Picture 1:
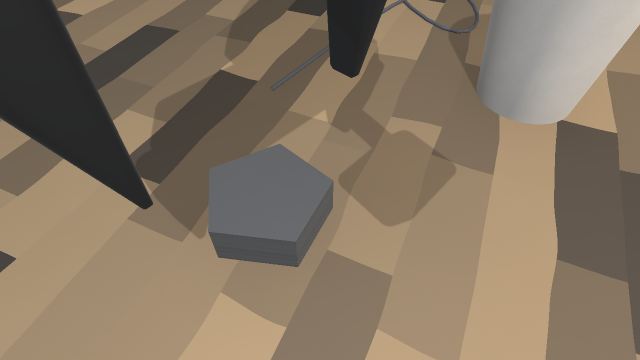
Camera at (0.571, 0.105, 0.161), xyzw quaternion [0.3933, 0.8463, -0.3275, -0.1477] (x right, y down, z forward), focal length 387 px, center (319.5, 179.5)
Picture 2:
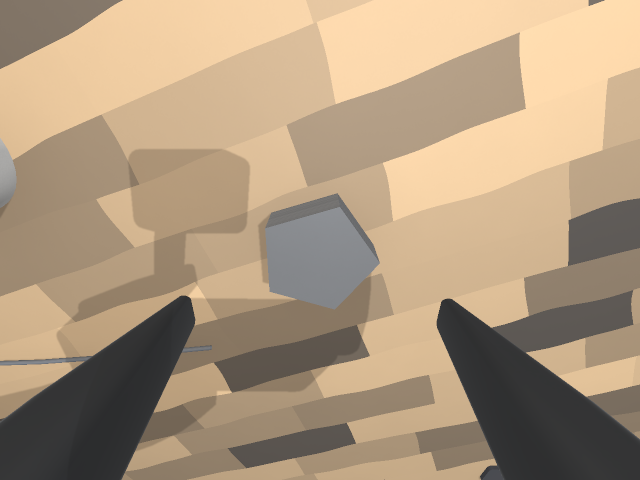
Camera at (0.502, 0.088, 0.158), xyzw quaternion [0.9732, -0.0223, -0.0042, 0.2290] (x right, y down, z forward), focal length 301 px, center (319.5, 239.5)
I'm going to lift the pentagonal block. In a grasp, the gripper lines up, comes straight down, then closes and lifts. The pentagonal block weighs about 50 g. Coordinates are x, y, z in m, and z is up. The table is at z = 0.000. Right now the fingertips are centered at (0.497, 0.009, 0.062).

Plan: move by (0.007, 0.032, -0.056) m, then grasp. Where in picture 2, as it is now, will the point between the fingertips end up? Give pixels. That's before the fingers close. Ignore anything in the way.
(328, 190)

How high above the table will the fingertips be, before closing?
0.007 m

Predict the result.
It slips out of the fingers as they lift.
